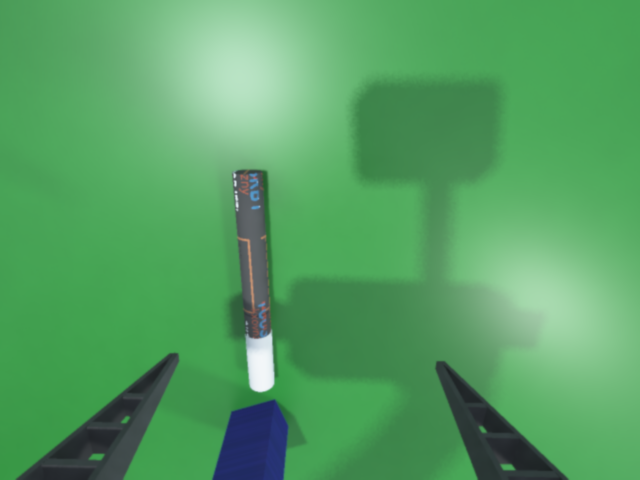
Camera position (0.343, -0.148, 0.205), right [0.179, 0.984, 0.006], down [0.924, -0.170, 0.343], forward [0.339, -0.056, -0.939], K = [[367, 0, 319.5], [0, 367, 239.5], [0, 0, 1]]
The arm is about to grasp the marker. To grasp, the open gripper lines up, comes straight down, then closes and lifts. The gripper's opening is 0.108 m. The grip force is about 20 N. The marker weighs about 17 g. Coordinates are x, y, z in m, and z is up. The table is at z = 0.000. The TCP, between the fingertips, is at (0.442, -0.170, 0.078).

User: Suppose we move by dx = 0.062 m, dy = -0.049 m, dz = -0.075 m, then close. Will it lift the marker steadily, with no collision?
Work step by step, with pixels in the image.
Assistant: Open fingertips: (176, 371) and (336, 376)
Their height above the table: 0.003 m
Way in: clear.
The fingers overlap it by 0.013 m from their tips.
Width at the pads: 0.015 m
Once gripped, the pads press on it head-on.
Weight: about 17 g
Center of mass: (255, 289), 0.067 m horizontally from the middle of where it's gripped
The pads can hold that.
Answer: Yes.

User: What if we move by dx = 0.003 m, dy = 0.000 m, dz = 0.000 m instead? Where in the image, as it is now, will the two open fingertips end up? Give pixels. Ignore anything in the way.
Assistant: (181, 363) and (436, 371)

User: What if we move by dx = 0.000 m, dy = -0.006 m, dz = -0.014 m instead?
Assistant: (177, 338) and (413, 346)

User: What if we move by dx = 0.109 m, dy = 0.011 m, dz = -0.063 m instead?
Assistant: (276, 425) and (434, 429)

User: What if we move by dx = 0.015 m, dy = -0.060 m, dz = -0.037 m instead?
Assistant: (104, 352) and (306, 359)

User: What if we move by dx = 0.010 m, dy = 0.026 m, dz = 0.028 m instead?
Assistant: (231, 419) and (535, 427)

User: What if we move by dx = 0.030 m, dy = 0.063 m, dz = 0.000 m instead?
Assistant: (340, 391) and (584, 398)

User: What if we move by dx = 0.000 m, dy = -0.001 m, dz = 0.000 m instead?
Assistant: (176, 357) and (433, 365)
